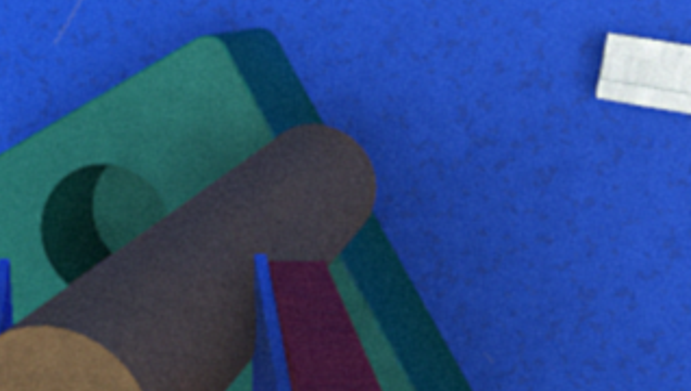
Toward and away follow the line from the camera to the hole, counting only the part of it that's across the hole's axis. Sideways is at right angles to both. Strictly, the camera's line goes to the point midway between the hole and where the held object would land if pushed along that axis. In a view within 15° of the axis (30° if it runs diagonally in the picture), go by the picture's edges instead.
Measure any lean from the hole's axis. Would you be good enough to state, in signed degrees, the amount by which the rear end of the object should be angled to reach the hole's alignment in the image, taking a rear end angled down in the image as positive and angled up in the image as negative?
-3°
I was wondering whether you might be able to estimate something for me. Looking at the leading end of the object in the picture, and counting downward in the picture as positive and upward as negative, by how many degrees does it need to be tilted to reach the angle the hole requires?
+3°
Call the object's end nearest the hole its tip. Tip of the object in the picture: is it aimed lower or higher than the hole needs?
higher
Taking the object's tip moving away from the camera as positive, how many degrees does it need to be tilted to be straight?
2°
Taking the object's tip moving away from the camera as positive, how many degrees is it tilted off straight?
-2°
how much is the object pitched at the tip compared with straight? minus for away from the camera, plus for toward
+2°
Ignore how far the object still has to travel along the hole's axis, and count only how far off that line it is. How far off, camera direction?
27 mm too close to the camera.
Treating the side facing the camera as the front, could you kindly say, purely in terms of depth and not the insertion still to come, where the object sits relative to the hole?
In front of it
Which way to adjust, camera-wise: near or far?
Far.
